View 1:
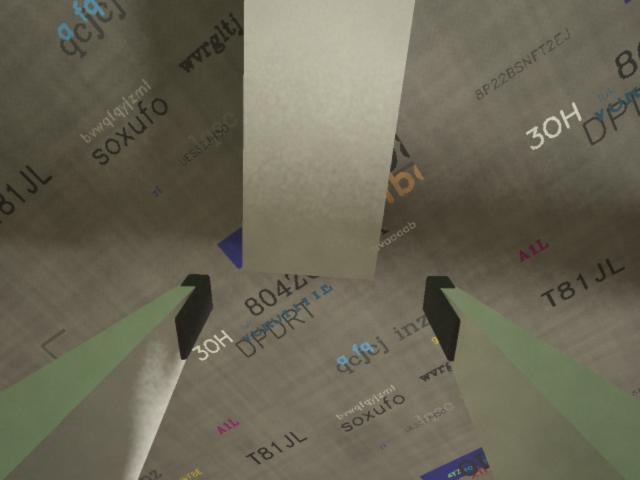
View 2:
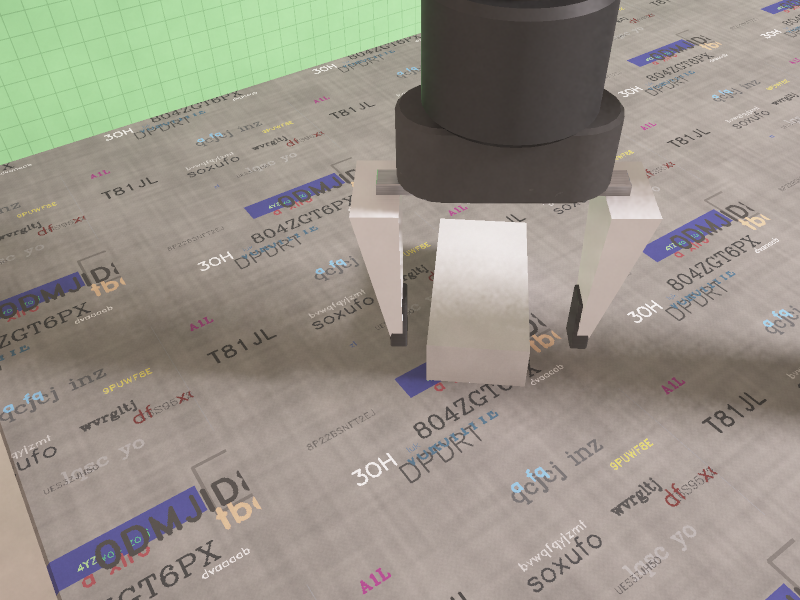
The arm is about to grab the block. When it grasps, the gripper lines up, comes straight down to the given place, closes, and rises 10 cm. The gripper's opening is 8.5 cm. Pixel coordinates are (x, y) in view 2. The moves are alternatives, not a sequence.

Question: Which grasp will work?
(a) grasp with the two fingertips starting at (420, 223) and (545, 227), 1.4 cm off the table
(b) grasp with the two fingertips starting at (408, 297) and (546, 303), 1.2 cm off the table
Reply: (b)
